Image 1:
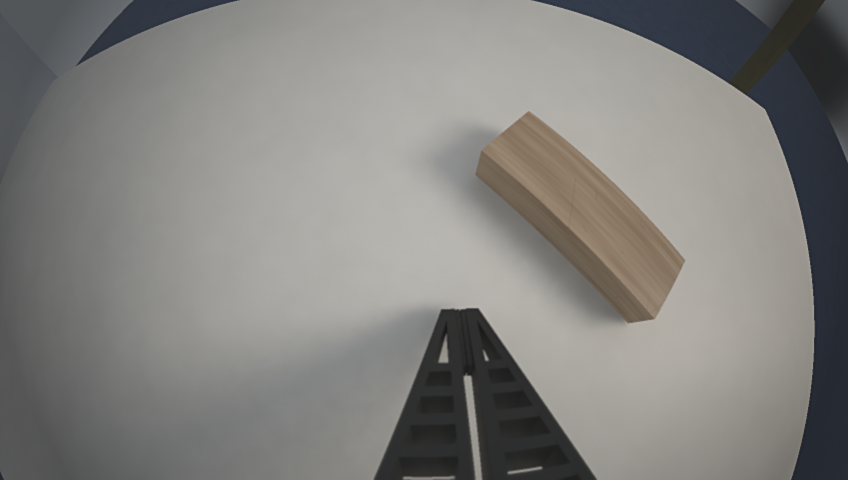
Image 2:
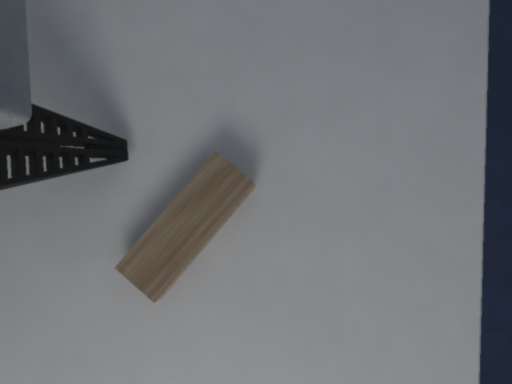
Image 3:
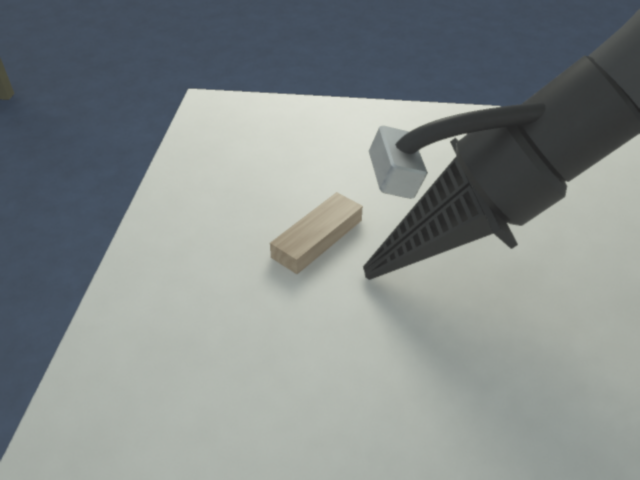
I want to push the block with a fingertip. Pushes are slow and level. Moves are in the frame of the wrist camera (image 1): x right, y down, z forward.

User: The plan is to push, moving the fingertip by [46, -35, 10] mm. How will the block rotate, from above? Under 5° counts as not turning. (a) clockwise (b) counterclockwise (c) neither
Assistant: a

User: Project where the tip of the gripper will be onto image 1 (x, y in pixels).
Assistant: [571, 215]

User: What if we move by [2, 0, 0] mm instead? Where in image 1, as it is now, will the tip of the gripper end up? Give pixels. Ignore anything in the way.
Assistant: [464, 314]
